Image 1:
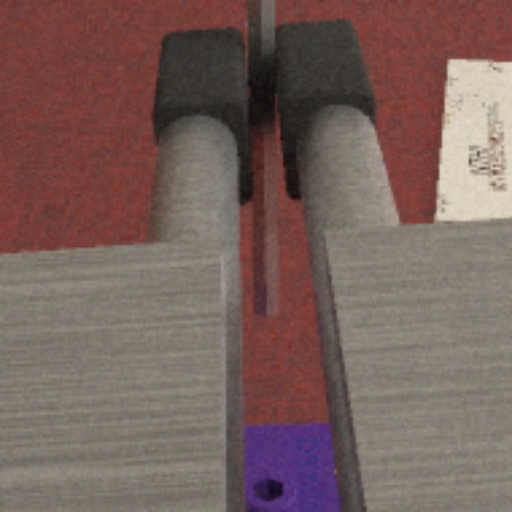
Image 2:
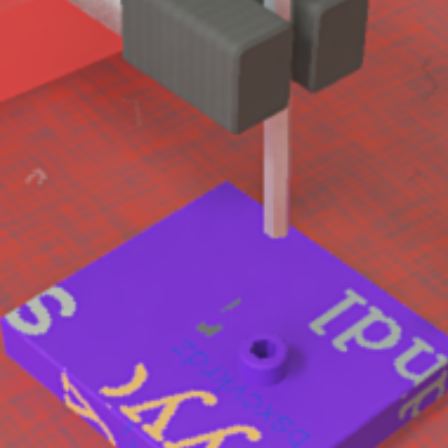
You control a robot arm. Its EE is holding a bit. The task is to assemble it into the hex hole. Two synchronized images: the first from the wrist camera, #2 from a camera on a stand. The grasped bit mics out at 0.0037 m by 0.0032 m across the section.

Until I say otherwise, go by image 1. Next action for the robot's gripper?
Shift the bit 2.8 mm nearer to the camera. Then guide it straight in.
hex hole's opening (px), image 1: (268, 489)
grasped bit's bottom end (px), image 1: (266, 310)
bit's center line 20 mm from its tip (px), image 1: (263, 169)
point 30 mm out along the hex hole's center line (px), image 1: (265, 295)
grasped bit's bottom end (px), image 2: (276, 230)
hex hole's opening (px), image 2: (263, 348)
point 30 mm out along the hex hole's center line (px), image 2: (263, 198)
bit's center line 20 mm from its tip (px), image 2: (277, 114)
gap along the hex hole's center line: 26.0 mm
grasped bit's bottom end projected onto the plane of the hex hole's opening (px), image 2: (275, 359)
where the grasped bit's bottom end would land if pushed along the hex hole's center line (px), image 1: (269, 474)
